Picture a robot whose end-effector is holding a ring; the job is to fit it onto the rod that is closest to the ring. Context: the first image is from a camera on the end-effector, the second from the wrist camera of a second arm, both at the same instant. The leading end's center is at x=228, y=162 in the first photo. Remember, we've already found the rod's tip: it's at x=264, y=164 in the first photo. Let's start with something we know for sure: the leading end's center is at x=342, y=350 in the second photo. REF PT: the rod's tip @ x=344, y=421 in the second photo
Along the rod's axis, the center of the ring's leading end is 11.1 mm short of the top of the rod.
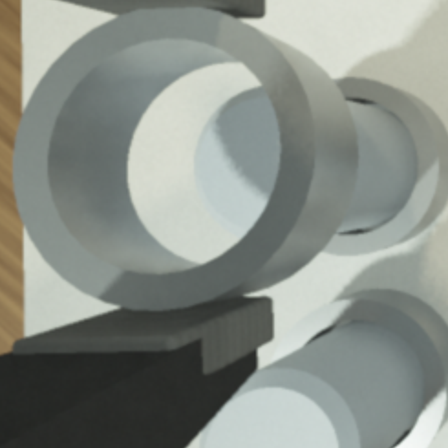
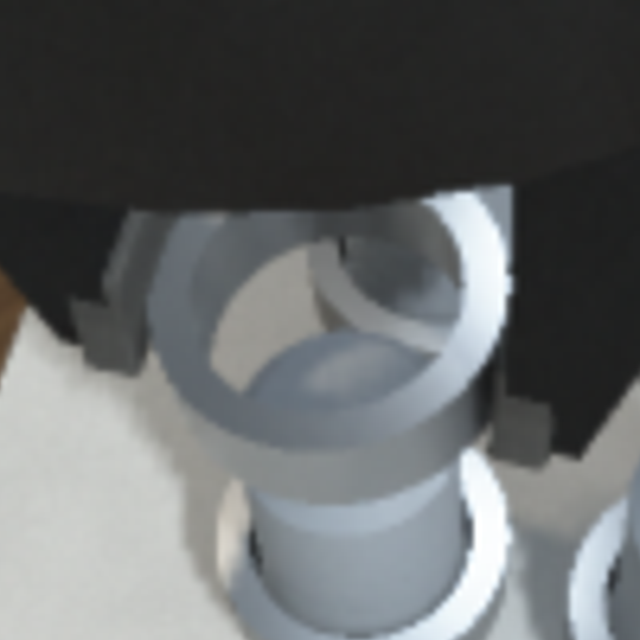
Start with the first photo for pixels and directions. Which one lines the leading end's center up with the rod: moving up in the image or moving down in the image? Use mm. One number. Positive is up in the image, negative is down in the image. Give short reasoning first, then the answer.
Leading end at x=228, y=162, rod at x=264, y=164
Gap along the axis ≈ 11.1 mm
Pushed straight on, it lands at x=277, y=163
Its miss has a component of 0.5 px up in the image
Scale that way ≈ 7.4 px/mm
Offset = 0.5 / 7.4 = 0.1 mm
Answer: -0.1
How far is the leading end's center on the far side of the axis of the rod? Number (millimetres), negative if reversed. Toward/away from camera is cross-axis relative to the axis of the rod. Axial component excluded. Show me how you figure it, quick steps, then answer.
The first photo: leading end at x=228, y=162, rod at x=264, y=164
The second photo: leading end at x=342, y=350, rod at x=344, y=421
Let g be the gap along the axis, d the offset away from the first photo's camera, and s the offset downward in the first photo
s ≈ -0.1 mm
In the first photo it looks 3.8 mm out along the axis: 0.49 g + 0.87 d = 3.8
In the second photo it looks 6.5 mm out along the axis: 0.45 g - 0.81 d - 0.38 s = 6.5
Solving: g = 11.0 mm, d = -1.8 mm
Answer: -1.8
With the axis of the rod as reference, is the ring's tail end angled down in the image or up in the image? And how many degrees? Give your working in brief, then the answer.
Leading end at x=228, y=162
10 mm back along its center line: x=169, y=155
If it were straight, that would be at x=170, y=161
The difference has a component of 6.2 px up in the image
At about 9.63 px/mm, that's 6.2 / 9.63 = 0.6 mm
Its tail end leans asin(0.6 / 10) = 3° that way, so its leading end points down in the image
Answer: Up, 3 deg
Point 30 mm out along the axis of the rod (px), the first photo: x=82, y=159
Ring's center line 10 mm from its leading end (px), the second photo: x=327, y=294
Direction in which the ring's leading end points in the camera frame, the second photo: [0.12, 0.48, 0.87]
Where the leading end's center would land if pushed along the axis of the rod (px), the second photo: x=350, y=405
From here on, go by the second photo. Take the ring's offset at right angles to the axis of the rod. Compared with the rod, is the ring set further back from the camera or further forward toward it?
Further back
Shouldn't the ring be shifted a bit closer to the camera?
Yes
